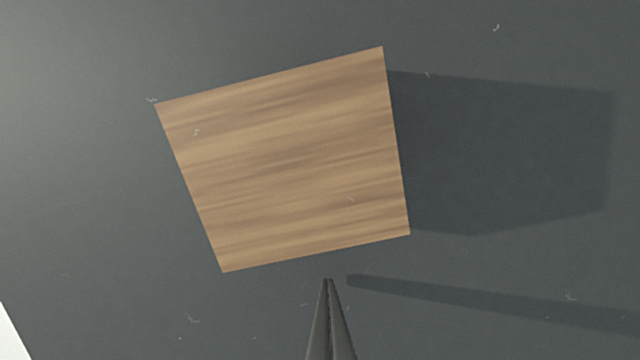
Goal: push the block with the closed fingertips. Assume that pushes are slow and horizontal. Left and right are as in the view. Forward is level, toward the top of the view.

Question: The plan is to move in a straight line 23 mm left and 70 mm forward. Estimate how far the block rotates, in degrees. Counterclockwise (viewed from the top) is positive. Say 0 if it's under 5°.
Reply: -19

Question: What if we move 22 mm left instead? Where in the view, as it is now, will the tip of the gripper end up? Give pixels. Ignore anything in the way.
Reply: (288, 283)

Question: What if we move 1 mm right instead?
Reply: (329, 283)

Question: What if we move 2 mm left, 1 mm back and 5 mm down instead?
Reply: (324, 279)
